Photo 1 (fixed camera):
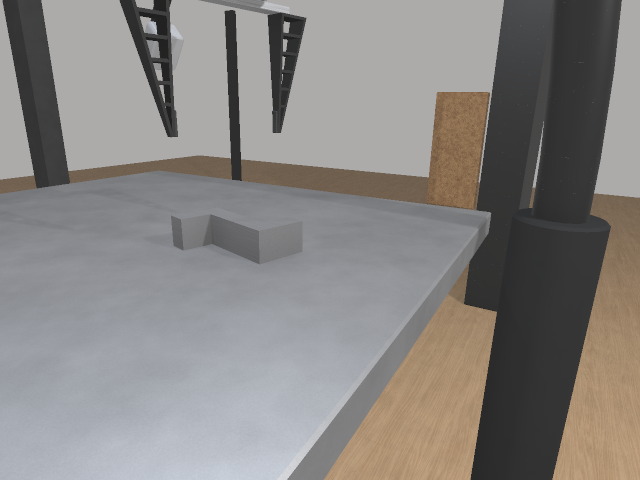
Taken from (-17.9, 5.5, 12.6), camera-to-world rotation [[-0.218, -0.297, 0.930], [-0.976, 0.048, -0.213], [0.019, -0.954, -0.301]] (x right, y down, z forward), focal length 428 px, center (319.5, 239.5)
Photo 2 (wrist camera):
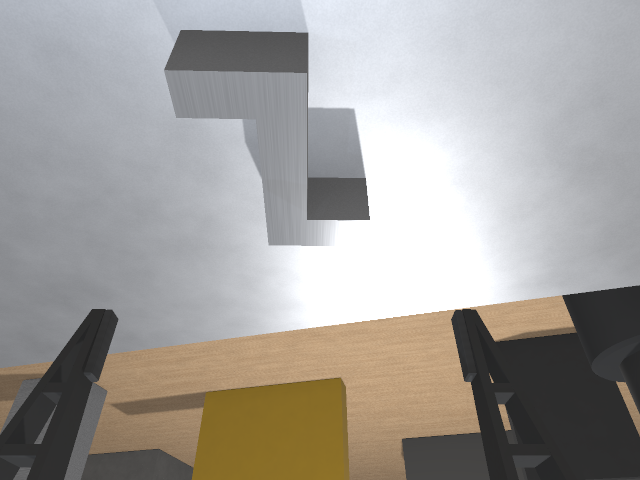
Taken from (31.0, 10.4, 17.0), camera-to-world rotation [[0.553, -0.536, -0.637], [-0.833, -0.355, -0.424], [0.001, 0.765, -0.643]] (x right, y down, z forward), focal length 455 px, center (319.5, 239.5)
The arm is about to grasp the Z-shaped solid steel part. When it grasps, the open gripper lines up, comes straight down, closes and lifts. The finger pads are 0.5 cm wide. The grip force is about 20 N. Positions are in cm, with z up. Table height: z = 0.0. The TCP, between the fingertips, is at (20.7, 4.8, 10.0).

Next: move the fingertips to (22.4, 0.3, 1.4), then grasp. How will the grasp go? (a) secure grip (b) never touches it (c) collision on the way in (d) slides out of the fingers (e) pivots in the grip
c

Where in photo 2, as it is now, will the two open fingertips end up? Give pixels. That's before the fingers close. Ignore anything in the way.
(290, 152) and (517, 153)

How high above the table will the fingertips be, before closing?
1.4 cm

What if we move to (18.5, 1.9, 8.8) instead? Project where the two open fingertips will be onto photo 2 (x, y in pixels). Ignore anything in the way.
(190, 333) and (458, 333)

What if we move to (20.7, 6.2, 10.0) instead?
(66, 299) and (418, 300)

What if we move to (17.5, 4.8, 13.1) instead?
(56, 452) and (392, 452)

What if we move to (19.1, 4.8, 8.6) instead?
(116, 298) and (411, 298)

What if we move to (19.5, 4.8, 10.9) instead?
(97, 356) and (429, 357)

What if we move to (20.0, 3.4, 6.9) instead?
(175, 258) and (448, 258)

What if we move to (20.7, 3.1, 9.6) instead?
(176, 319) and (489, 319)
